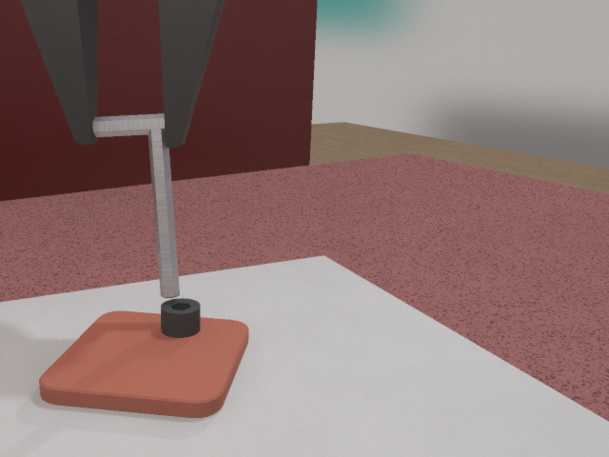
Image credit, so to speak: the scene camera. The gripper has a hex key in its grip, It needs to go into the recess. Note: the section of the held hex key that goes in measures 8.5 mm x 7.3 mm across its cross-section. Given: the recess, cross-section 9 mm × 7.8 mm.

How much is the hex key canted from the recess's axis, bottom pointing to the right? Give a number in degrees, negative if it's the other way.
3
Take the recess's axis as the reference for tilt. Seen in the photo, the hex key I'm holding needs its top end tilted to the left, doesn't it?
No
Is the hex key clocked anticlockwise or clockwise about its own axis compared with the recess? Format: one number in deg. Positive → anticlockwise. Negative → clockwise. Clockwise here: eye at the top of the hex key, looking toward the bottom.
7
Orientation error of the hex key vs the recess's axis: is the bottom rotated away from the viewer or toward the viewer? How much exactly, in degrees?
11° toward
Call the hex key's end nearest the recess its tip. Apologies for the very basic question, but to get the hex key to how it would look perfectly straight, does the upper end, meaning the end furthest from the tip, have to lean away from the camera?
No
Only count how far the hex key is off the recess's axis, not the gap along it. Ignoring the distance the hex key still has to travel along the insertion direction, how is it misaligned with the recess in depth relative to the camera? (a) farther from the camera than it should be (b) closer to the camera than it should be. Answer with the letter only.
a
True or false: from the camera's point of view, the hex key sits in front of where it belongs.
False
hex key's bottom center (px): [170, 296]
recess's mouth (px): [180, 305]
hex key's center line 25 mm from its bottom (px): [166, 240]
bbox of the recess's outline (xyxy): [170, 302, 190, 309]
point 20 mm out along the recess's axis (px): [180, 262]
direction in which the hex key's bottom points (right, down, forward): [0.05, 0.99, 0.11]
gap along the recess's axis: 2.2 mm
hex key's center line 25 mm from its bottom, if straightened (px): [169, 242]
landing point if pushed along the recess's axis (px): [170, 301]
